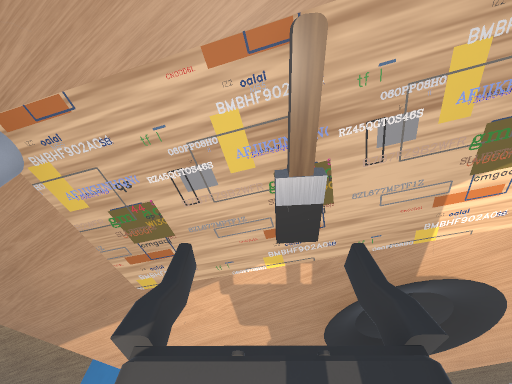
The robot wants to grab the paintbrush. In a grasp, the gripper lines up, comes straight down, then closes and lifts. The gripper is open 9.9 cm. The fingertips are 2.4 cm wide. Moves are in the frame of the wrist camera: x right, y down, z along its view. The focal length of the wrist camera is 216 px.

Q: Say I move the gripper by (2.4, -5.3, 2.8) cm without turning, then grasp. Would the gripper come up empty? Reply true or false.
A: false

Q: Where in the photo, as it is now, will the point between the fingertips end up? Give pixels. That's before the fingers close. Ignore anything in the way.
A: (299, 176)

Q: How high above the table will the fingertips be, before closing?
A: 0.6 cm
